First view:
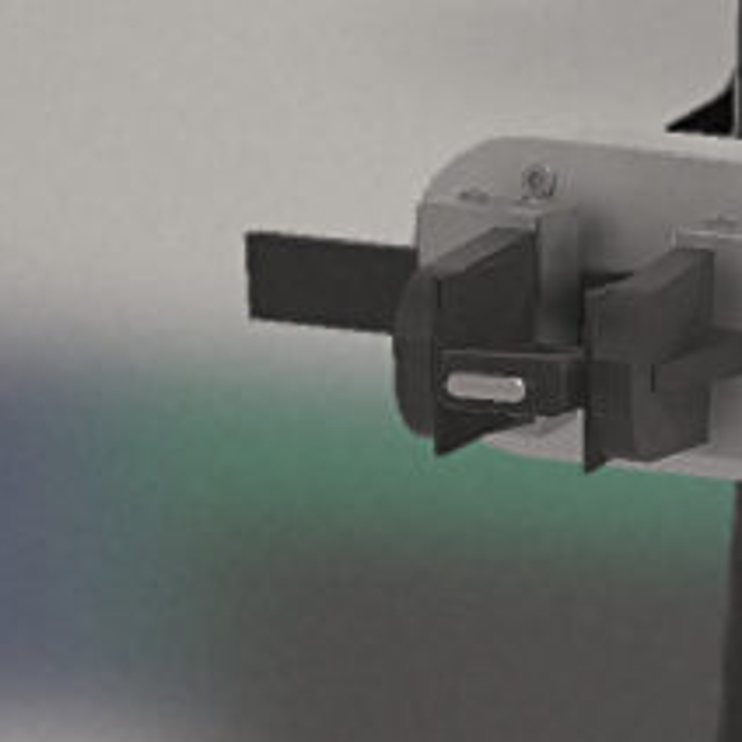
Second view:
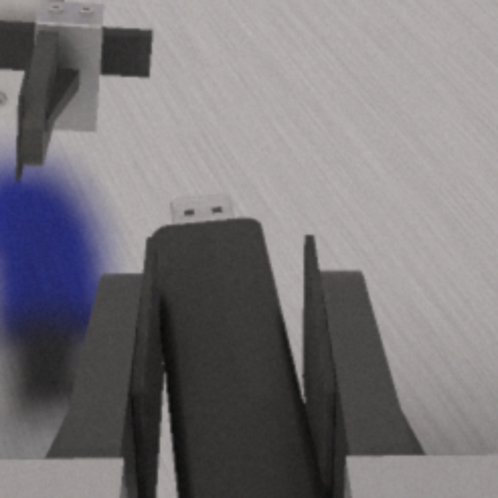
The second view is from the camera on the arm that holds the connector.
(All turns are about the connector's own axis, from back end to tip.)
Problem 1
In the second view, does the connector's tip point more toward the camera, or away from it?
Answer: away
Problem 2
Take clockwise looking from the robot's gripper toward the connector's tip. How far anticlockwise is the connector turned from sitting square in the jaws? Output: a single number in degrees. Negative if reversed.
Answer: 0
